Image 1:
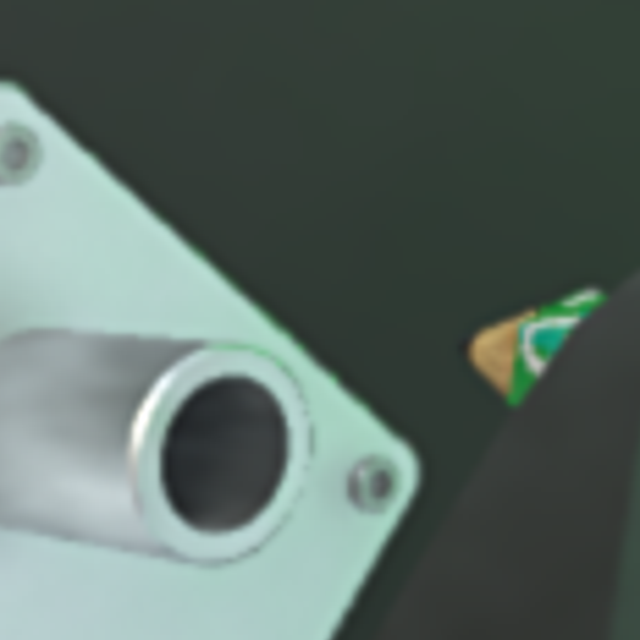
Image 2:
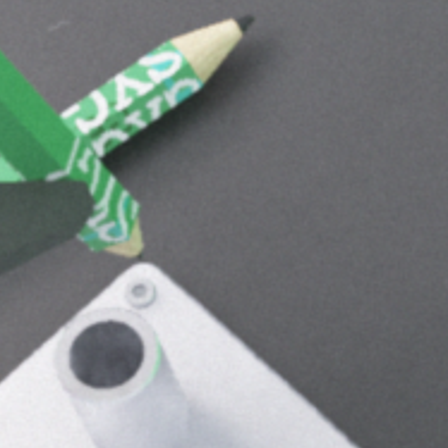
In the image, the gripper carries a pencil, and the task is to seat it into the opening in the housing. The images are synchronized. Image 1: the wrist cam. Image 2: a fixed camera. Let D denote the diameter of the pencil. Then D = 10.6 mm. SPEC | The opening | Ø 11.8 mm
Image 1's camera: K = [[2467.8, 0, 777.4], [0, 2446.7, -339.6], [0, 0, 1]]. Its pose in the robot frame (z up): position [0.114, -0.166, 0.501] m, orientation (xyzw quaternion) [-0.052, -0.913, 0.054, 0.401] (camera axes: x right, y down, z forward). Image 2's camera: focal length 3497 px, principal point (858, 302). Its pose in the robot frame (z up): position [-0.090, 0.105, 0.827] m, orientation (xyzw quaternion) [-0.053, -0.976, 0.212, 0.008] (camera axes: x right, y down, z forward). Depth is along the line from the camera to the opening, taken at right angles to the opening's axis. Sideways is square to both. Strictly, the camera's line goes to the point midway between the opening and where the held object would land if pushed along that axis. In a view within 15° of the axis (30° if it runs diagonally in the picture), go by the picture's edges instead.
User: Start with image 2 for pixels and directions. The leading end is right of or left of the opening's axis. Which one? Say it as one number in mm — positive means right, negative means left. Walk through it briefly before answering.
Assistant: Leading end at (140, 256), opening at (106, 354)
Gap along the axis ≈ 19.2 mm
Pushed straight in, it lands at (164, 308)
Its miss has a component of 72.0 px right
Scale that way ≈ 6.59 px/mm
Offset = 72.0 / 6.59 = 10.9 mm
Answer: +10.9

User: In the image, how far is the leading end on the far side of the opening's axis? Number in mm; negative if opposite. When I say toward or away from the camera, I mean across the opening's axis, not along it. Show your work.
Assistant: Image 2: leading end at (140, 256), opening at (106, 354)
Image 1: leading end at (465, 345), opening at (226, 453)
Let g be the gap along the axis, d the offset away from image 2's camera, and s the offset to the right in image 2
s ≈ 10.9 mm
In image 2 it looks 11.1 mm out along the axis: 0.45 g + 0.89 d - 0.02 s = 11.1
In image 1 it looks 15.7 mm out along the axis: 0.57 g - 0.57 d + 0.59 s = 15.7
Solving: g = 19.2 mm, d = 3.0 mm
Answer: +3.0

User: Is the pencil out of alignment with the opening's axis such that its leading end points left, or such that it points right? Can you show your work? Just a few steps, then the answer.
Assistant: Leading end at (140, 256)
30 mm back along its center line: (65, 175)
If it were straight, that would be at (99, 166)
The difference has a component of 34.4 px left
At about 7.15 px/mm, that's 34.4 / 7.15 = 4.8 mm
Its rear end leans asin(4.8 / 30) = 9° that way, so its leading end points right
Answer: Right

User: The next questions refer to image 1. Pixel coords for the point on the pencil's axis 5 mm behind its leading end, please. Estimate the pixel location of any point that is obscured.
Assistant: (500, 353)

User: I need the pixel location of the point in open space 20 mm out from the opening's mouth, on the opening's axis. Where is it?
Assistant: (388, 475)

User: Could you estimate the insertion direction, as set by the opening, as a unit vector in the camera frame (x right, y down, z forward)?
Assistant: [-0.73, 0.14, 0.67]

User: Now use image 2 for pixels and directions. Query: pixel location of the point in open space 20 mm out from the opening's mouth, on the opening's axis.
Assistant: (79, 301)

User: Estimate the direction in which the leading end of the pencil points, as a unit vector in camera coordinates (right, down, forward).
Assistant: [0.17, 0.37, 0.91]

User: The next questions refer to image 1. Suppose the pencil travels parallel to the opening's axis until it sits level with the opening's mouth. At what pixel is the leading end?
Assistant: (310, 334)

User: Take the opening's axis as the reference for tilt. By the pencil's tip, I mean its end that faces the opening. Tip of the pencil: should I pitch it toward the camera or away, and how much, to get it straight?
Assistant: Toward, 8°
